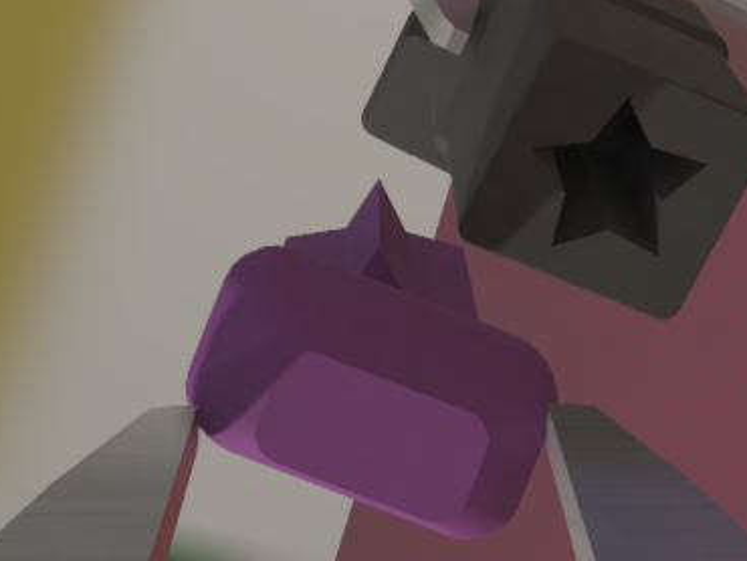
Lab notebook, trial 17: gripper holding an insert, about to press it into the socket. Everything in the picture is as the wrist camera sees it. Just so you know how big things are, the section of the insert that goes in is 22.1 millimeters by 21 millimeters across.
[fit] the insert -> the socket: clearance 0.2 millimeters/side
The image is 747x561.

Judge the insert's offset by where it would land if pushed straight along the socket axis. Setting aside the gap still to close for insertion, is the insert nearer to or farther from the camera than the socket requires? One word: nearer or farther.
farther
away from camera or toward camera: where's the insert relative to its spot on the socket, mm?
away from camera, 3.0 mm
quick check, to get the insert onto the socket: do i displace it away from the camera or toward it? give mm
toward the camera, 3.0 mm
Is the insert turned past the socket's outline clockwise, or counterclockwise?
counterclockwise
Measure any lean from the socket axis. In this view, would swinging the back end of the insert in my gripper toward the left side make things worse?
No
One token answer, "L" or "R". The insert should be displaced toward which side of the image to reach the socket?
R
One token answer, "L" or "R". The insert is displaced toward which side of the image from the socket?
L
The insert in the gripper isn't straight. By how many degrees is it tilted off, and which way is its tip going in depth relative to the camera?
11.5°, tip away from the camera
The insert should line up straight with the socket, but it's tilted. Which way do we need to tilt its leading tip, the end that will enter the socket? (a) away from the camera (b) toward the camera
b
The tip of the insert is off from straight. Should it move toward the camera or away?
toward
